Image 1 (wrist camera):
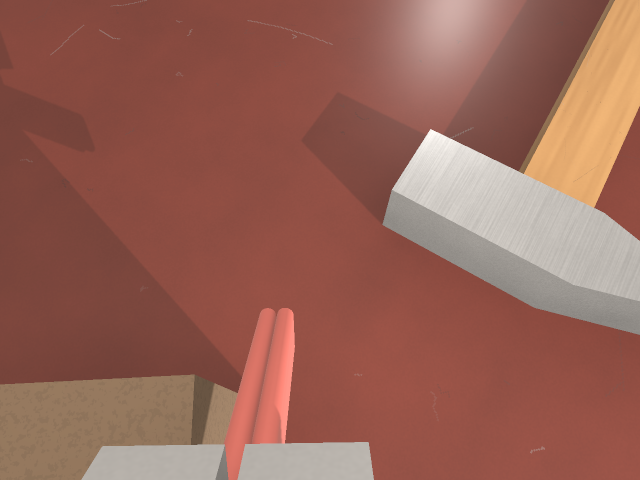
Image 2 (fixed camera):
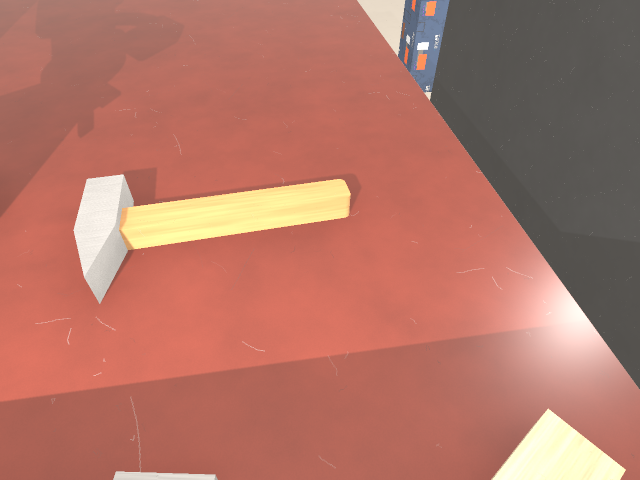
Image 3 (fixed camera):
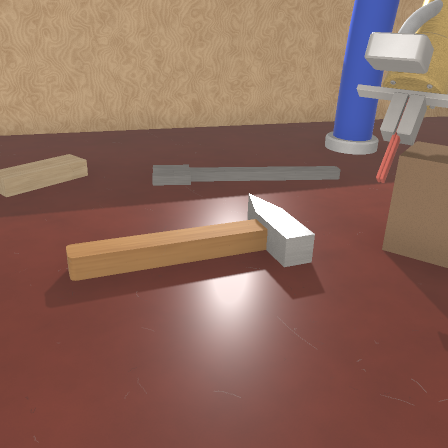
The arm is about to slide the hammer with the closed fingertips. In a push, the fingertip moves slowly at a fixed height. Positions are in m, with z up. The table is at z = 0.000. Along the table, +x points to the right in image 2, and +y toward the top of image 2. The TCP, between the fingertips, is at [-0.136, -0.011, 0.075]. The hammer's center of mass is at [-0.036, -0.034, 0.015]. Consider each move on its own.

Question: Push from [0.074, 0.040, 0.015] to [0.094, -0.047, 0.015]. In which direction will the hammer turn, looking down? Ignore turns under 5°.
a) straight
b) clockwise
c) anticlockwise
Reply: b

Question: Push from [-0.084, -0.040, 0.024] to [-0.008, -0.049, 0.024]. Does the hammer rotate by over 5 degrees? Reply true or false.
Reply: true

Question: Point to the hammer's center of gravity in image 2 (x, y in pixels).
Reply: [118, 223]

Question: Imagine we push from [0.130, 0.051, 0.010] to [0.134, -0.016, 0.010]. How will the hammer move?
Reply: It slides, and turns clockwise by about 15° (seen from above).

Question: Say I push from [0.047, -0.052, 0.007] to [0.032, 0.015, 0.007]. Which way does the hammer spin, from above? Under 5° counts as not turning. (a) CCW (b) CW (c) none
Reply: a

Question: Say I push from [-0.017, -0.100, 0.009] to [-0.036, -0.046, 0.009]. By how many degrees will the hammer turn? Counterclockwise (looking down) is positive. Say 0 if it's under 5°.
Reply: -24

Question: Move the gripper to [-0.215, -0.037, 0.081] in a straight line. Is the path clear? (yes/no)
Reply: no

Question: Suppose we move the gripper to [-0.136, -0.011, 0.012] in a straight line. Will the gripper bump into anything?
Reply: Yes

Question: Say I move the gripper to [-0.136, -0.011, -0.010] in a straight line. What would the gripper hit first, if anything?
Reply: The box
